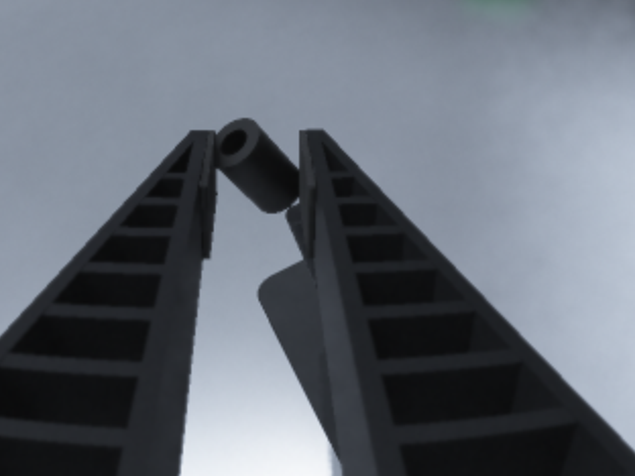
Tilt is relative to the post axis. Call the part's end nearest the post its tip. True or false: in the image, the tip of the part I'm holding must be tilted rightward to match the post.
False

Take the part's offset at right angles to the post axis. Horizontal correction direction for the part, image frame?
right

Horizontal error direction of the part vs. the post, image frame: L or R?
L

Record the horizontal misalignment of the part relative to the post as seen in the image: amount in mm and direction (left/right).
2.0 mm left
